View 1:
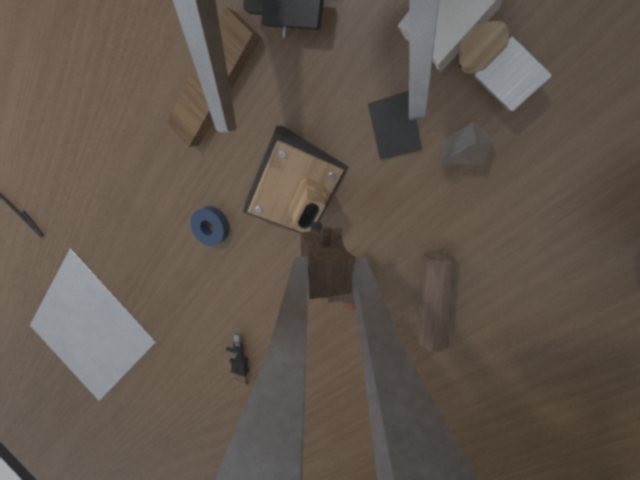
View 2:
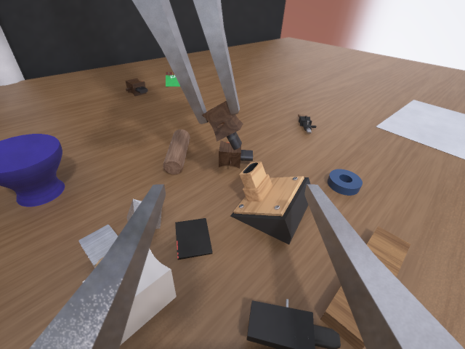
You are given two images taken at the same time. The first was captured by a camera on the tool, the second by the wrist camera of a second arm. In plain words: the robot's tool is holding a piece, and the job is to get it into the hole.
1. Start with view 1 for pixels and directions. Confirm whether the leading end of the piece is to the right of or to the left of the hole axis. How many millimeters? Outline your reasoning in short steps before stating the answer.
Leading end at (315, 233), hole at (308, 216)
Gap along the axis ≈ 21.2 mm
Pushed straight in, it lands at (313, 213)
Its miss has a component of 5.2 px to the right
Scale that way ≈ 1.76 px/mm
Offset = 5.2 / 1.76 = 3.0 mm
Answer: right, 3.0 mm
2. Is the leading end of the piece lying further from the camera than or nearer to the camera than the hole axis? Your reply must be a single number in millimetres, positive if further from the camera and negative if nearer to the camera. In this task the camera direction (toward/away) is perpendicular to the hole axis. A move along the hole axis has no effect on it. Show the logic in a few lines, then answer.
View 1: leading end at (315, 233), hole at (308, 216)
View 2: leading end at (237, 146), hole at (250, 167)
Let g be the gap along the axis, d the offset away from view 1's camera, and s the offset to the right in view 1
s ≈ 3.0 mm
In view 1 it looks 8.8 mm out along the axis: 0.49 g + 0.87 d - 0.01 s = 8.8
In view 2 it looks 19.1 mm out along the axis: 0.93 g + 0.38 d + 0.05 s = 19.1
Solving: g = 21.1 mm, d = -1.7 mm
Answer: -1.7
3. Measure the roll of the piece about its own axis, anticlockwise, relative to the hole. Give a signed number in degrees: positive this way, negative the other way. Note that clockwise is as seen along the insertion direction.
25
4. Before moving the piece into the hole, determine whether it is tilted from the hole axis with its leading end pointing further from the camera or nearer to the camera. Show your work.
If it were straight, the piece would be seen about 32° from end-on
It's seen about 37° from end-on
Its tail end leans 37 - 32 = 5° further from the camera, so its leading end points nearer to the camera
Answer: nearer
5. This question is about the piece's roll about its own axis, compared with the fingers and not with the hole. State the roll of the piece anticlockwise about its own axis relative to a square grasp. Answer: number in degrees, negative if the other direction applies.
0
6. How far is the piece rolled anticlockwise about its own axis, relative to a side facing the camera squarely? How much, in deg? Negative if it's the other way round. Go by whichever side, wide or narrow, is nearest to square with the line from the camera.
-16
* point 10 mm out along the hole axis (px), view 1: (309, 225)
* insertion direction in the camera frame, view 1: [-0.08, -0.54, 0.84]
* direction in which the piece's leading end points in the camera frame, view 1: [-0.21, -0.58, 0.79]
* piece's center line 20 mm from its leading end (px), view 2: (225, 123)
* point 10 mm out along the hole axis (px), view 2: (246, 157)
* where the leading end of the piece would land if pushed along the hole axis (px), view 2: (247, 169)
